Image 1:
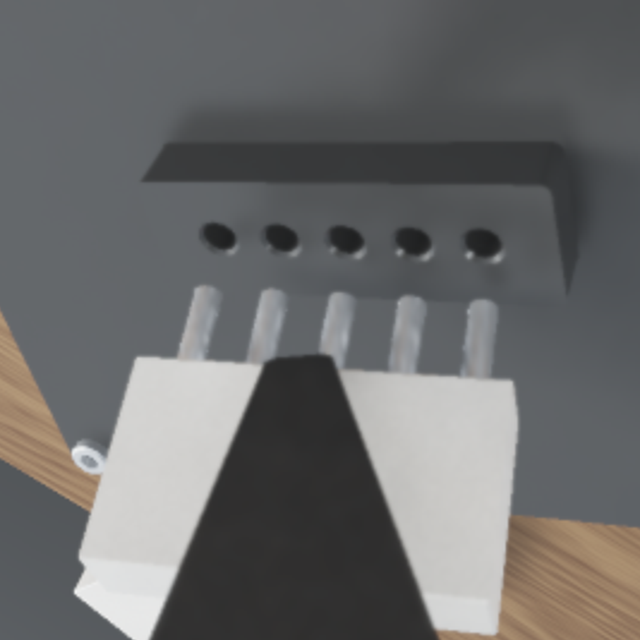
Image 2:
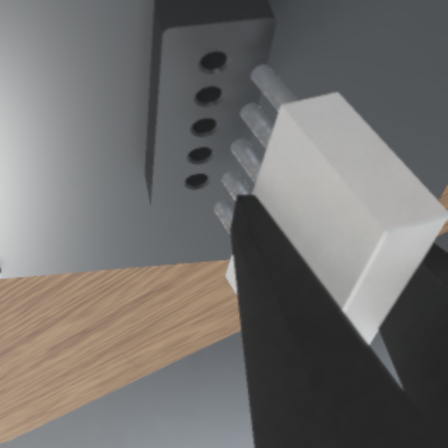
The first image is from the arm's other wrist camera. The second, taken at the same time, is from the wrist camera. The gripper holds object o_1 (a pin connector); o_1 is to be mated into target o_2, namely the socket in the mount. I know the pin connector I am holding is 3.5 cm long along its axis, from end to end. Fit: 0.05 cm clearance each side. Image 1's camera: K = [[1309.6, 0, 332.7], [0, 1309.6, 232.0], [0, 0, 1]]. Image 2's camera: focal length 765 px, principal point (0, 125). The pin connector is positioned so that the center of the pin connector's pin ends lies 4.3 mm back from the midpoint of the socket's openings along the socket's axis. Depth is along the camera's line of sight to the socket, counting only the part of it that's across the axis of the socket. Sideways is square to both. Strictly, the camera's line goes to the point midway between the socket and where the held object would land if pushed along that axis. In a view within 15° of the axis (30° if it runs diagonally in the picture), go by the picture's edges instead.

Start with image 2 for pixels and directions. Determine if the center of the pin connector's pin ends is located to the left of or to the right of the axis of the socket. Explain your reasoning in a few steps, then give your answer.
Leading end at (239, 144), socket at (204, 127)
Gap along the axis ≈ 4.3 mm
Pushed straight in, it lands at (233, 125)
Its miss has a component of 28.0 px right
Scale that way ≈ 5.99 px/mm
Offset = 28.0 / 5.99 = 4.7 mm
So: right
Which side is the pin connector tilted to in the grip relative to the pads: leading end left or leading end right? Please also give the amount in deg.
left, 16°
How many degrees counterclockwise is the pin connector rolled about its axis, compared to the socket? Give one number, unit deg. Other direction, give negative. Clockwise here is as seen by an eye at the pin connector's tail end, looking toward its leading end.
-6
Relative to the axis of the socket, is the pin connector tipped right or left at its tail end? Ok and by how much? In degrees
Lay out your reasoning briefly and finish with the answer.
Leading end at (239, 144)
30 mm back along its center line: (344, 288)
If it were straight, that would be at (287, 306)
The difference has a component of 59.6 px right
At about 7.39 px/mm, that's 59.6 / 7.39 = 8.1 mm
Its tail end leans asin(8.1 / 30) = 16° that way, so its leading end points left
So: right, 16°
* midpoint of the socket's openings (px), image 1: (345, 242)
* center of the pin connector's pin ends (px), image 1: (343, 300)
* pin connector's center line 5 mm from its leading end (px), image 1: (335, 337)
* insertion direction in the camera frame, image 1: [0.30, -0.63, 0.71]
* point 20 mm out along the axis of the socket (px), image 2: (231, 225)
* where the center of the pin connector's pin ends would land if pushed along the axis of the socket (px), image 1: (353, 275)
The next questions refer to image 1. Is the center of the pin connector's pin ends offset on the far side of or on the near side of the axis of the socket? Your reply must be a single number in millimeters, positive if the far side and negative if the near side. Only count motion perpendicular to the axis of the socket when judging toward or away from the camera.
4.2
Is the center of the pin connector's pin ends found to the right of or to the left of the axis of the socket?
right
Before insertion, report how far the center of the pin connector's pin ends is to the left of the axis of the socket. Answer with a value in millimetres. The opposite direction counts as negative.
-2.4
